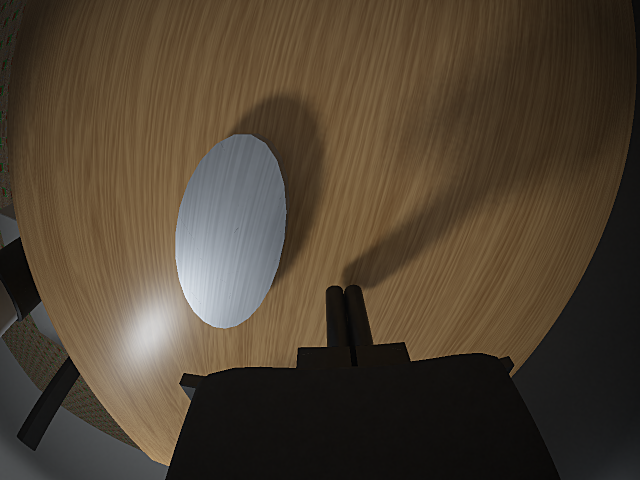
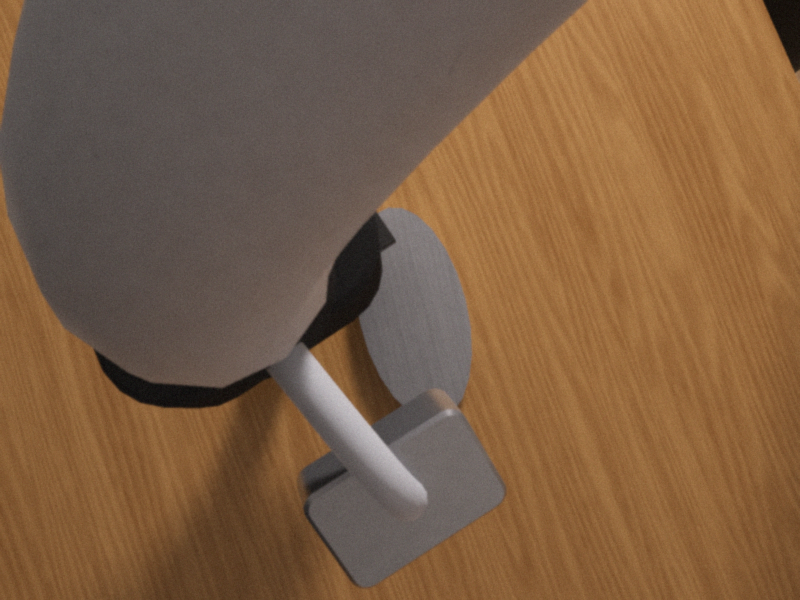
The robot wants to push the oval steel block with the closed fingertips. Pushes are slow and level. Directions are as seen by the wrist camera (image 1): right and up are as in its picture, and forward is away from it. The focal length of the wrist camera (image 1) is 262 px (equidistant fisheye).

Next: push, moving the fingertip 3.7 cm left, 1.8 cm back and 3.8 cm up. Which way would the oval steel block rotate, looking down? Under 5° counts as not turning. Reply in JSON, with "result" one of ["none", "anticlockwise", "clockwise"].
{"result": "anticlockwise"}

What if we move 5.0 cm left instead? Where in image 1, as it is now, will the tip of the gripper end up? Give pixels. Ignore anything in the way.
[249, 295]
